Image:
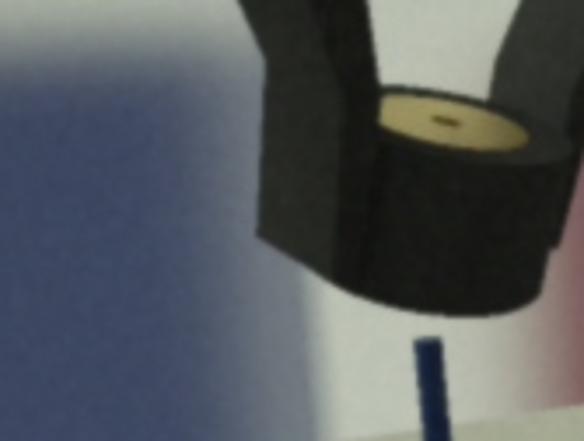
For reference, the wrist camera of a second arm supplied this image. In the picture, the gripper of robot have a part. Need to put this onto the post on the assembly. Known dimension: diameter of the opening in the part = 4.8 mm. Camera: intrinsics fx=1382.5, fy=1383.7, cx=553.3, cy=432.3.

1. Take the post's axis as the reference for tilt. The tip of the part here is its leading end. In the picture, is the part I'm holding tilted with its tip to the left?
Yes
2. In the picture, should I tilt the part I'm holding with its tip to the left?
No
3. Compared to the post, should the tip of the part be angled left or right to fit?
Right.
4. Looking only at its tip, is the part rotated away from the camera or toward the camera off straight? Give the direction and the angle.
Away from the camera, 12°
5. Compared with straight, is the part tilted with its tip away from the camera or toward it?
It's tilted with its tip away from the camera.
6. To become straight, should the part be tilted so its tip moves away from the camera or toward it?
It should be tilted so its tip moves toward the camera.
